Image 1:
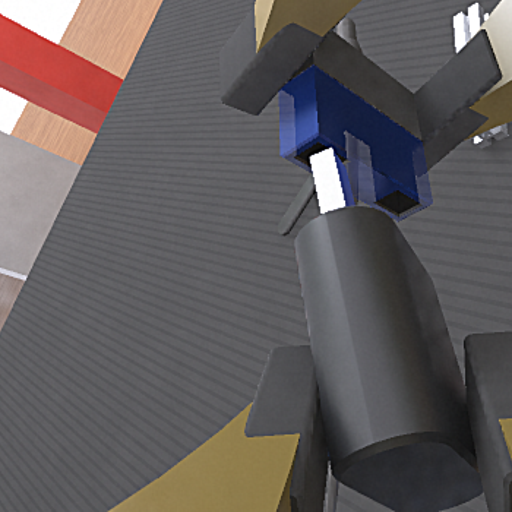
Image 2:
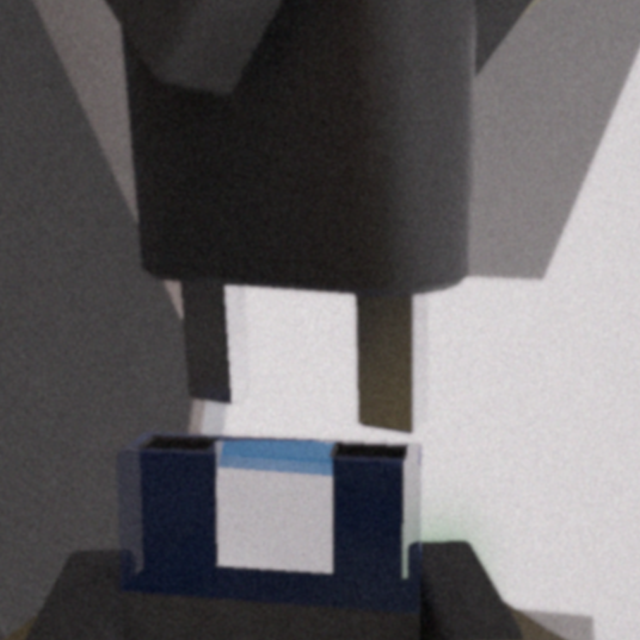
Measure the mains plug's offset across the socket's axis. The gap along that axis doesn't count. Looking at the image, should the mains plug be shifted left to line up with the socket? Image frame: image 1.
No
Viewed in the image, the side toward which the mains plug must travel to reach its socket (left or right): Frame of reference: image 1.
Right
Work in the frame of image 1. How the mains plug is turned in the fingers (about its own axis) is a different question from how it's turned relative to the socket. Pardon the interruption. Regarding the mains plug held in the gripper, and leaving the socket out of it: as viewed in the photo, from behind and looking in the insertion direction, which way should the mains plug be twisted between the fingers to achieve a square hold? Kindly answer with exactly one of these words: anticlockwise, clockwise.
clockwise
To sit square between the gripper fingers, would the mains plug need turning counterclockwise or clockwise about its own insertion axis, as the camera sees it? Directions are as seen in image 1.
Clockwise
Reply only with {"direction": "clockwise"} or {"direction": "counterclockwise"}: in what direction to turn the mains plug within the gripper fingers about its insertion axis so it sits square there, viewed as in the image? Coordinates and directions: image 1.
{"direction": "clockwise"}
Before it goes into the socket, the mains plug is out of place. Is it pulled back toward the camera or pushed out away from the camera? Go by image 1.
Pulled back
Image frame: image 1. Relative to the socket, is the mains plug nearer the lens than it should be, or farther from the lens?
Nearer
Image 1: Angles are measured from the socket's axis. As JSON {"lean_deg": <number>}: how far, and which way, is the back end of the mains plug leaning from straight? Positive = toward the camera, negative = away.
{"lean_deg": 4}
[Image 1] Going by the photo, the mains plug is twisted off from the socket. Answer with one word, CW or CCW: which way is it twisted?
CW
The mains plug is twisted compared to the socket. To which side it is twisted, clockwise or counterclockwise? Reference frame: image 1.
Clockwise
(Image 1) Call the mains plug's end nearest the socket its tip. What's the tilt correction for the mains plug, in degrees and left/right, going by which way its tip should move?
7° right
